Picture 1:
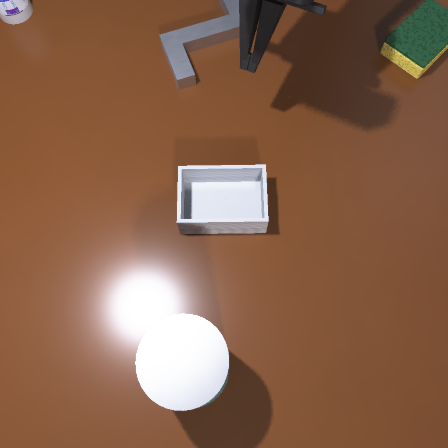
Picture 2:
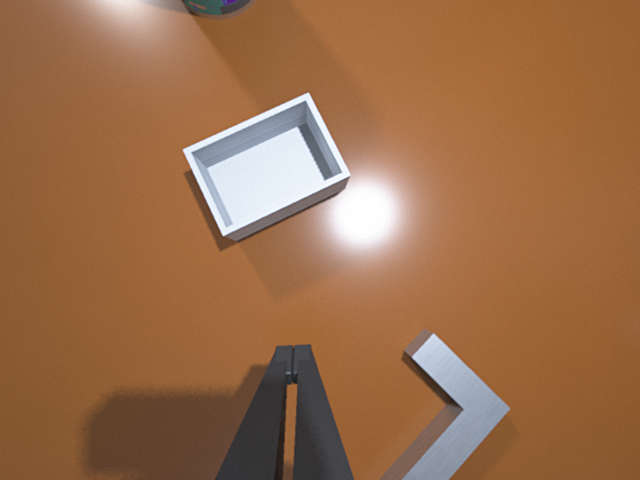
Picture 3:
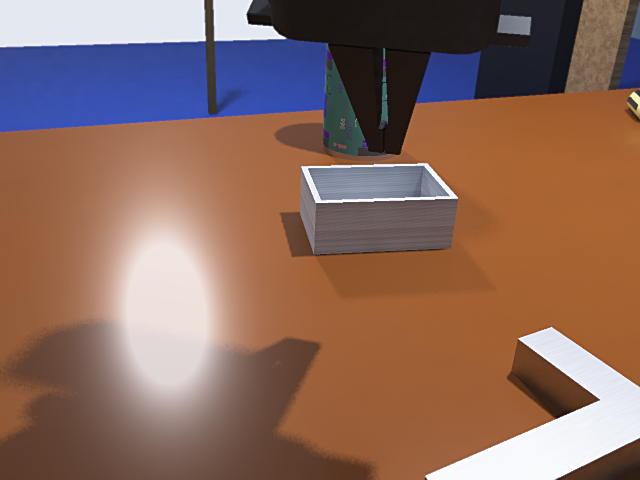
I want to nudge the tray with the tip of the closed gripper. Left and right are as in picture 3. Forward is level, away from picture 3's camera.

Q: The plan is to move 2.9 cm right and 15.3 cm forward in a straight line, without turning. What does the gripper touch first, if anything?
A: Nothing
